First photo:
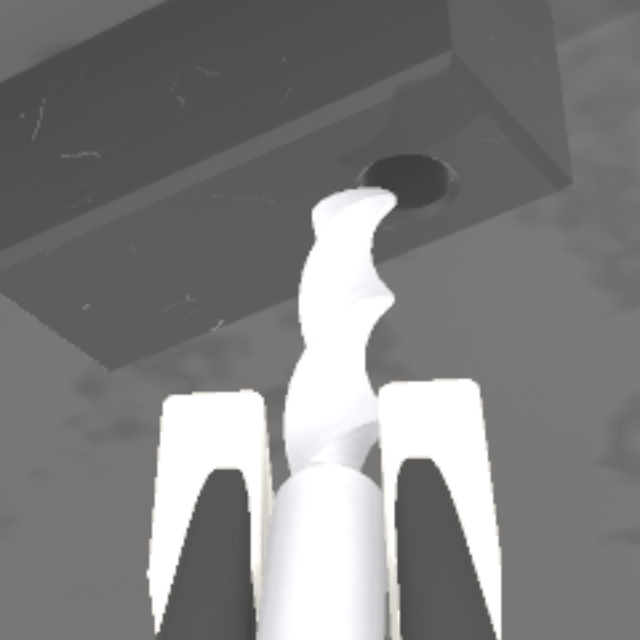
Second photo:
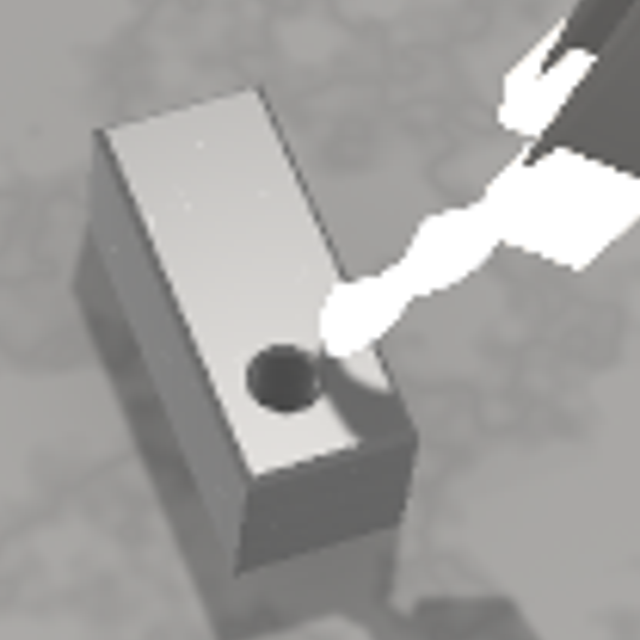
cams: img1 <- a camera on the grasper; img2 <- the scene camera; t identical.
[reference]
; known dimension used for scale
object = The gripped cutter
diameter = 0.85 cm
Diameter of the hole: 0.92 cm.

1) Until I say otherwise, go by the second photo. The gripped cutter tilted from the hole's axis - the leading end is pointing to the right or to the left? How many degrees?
28.5° left

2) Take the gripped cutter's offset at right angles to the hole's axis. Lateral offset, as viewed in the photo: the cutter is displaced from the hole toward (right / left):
Right

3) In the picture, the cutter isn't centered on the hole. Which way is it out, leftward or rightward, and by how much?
Rightward, 5.5 mm

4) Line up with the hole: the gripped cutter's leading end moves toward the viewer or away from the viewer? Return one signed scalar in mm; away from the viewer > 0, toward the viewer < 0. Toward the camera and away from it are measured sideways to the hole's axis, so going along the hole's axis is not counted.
-5.2

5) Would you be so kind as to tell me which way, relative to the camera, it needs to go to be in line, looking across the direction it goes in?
Toward the camera

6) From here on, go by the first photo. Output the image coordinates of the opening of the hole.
(406,188)

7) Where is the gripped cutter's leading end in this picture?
(354,207)

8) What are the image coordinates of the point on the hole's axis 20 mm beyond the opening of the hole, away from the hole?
(418,353)

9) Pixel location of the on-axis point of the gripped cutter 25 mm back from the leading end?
(344,326)

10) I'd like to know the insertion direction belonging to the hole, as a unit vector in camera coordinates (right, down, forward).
[-0.04, -0.82, 0.58]

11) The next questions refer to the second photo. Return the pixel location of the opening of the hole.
(285,379)

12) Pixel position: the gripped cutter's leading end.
(334,328)

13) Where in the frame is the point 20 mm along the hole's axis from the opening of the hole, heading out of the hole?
(296,302)

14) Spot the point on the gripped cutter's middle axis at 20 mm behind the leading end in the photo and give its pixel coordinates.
(419,266)

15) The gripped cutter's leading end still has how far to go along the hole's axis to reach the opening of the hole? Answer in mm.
6.2 mm

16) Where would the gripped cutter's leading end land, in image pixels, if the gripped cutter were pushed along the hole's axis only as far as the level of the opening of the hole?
(330,352)

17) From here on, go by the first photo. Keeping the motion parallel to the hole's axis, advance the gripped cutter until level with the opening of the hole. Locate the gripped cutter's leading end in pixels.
(351,158)
